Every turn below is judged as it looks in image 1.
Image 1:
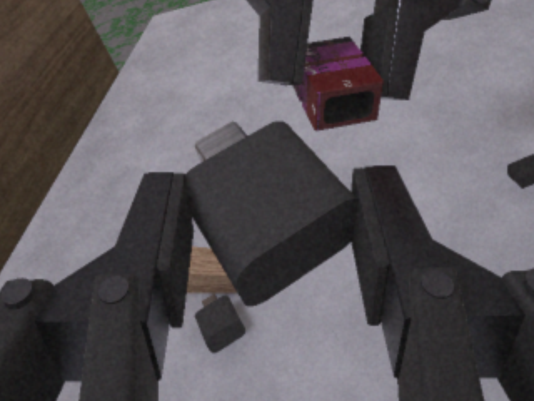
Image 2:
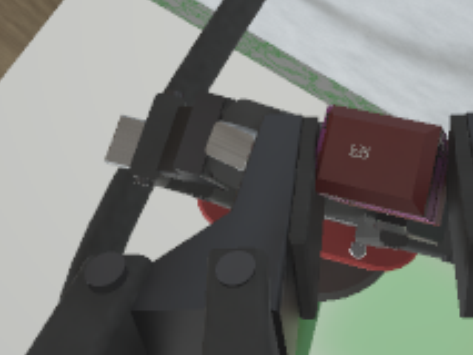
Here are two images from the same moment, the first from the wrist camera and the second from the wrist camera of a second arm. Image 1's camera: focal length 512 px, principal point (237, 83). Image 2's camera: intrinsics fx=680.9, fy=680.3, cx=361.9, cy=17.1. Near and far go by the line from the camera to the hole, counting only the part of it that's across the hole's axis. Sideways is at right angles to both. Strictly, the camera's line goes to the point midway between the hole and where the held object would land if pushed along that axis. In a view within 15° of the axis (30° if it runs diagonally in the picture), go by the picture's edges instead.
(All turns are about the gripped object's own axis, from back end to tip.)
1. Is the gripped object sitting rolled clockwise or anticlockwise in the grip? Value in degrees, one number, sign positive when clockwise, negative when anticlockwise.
-6.7
